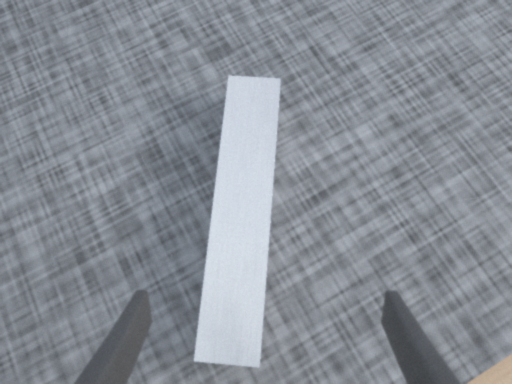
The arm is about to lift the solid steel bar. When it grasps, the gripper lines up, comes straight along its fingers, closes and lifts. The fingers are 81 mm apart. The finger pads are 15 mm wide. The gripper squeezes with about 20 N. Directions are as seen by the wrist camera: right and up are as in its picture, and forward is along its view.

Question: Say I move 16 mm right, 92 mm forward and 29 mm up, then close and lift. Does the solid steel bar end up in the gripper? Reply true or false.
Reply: false
